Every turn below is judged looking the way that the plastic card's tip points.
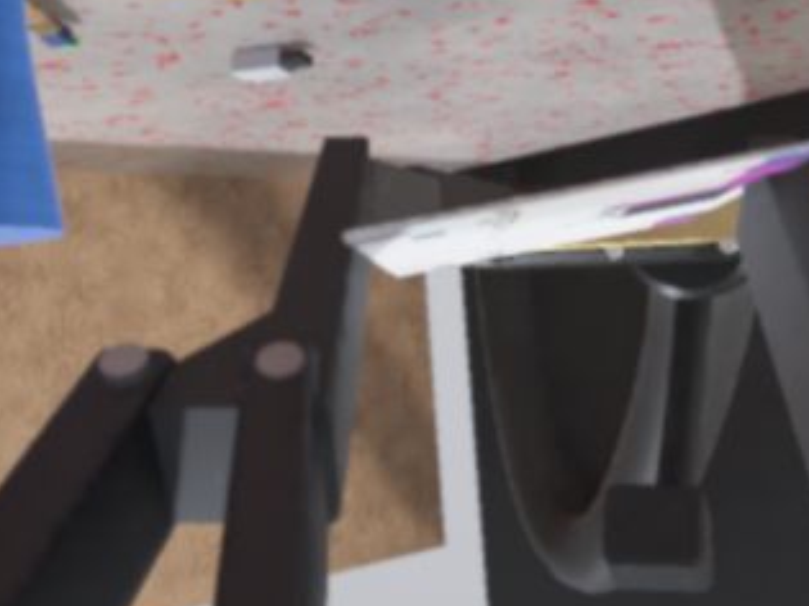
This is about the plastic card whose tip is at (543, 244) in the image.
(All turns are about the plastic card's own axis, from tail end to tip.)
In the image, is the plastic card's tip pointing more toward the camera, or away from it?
Away

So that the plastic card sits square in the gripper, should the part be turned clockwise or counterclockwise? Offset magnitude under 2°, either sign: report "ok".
Clockwise

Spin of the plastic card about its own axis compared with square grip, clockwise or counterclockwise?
Counterclockwise
